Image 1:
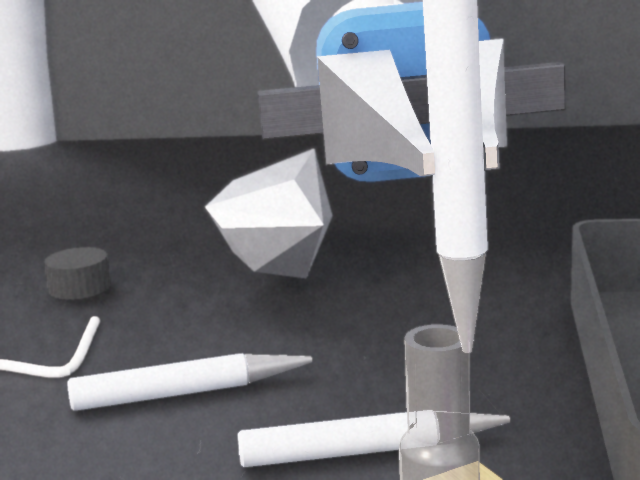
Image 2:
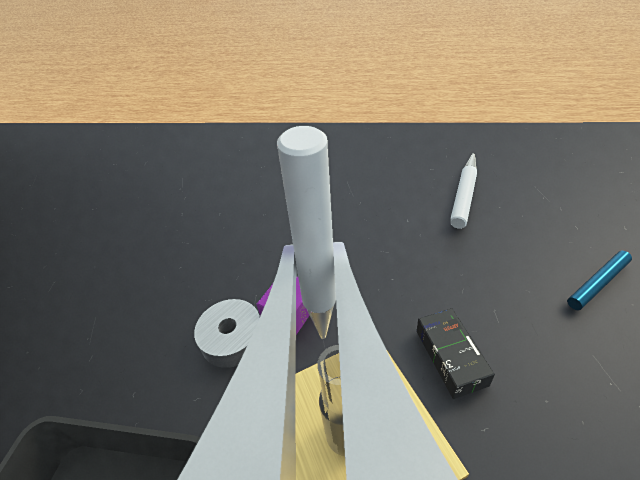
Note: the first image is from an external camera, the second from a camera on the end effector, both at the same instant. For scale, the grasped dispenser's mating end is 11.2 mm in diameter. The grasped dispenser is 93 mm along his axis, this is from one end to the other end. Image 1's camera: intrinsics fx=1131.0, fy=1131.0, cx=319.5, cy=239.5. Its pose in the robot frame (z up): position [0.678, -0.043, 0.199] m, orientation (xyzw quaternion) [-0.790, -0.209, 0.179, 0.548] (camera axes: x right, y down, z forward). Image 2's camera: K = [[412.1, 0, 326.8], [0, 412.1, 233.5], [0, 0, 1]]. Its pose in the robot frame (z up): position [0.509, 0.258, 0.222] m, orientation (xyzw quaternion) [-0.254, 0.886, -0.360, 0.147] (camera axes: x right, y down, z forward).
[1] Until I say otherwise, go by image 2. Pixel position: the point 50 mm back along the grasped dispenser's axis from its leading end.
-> [314, 255]

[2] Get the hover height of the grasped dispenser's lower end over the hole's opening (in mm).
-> 1 mm

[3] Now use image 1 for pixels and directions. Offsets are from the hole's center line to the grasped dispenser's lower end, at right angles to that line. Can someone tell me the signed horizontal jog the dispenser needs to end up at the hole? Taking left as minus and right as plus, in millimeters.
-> -8 mm

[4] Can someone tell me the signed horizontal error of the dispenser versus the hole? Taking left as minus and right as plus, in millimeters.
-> +8 mm

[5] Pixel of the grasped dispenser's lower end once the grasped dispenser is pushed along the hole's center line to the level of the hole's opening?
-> [467, 355]

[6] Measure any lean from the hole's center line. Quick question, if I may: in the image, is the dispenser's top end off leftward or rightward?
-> It is off 2° leftward.

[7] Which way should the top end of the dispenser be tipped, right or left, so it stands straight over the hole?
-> It should be tipped right.

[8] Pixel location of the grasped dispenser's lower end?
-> [467, 351]

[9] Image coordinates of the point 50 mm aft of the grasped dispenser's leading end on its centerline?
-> [457, 155]

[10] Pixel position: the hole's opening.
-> [436, 337]

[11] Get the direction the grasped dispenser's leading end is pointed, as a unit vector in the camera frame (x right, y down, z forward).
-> [0.08, 0.95, 0.30]

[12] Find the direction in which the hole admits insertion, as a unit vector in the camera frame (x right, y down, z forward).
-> [0.05, 0.94, 0.33]

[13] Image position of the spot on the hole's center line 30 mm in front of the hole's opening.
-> [434, 228]

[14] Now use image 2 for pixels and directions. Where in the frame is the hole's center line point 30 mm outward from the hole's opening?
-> [333, 319]

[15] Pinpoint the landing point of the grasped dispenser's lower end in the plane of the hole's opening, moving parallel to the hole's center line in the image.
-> [323, 337]

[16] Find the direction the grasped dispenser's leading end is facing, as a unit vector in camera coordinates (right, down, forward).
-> [0.05, 0.69, 0.72]

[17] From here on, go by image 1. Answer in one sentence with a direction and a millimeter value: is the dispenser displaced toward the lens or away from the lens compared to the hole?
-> It is displaced 11 mm toward the lens.

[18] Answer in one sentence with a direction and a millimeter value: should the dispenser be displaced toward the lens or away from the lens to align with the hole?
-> It should be displaced 11 mm away from the lens.

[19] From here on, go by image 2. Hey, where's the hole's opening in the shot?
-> [338, 364]

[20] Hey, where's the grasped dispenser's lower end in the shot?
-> [323, 336]

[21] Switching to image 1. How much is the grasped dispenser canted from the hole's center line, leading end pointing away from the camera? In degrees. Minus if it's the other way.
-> -2

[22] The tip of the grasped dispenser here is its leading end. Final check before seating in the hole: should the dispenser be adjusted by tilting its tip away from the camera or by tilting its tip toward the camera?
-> It should be adjusted by tilting its tip 2° away from the camera.
